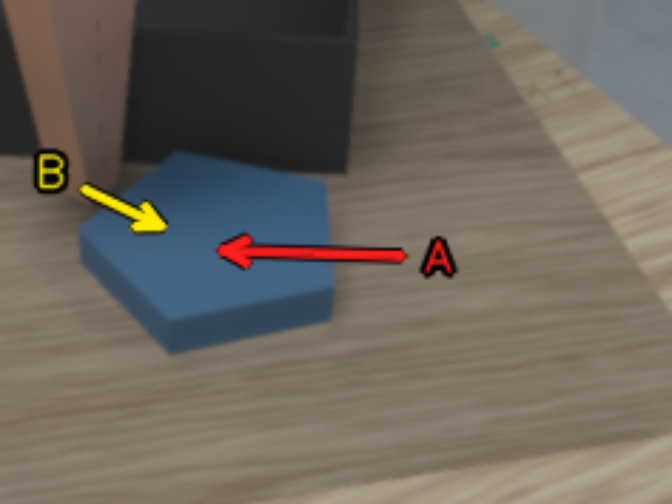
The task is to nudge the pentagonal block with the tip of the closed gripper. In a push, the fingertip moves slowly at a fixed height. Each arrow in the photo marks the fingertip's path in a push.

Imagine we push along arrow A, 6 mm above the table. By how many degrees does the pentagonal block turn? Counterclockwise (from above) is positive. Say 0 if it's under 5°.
0
